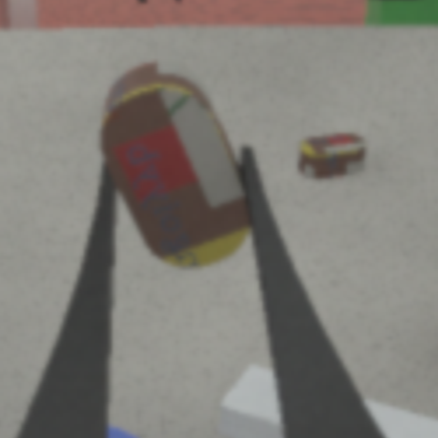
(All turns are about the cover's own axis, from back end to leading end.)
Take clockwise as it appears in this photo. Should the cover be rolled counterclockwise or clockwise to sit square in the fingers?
clockwise
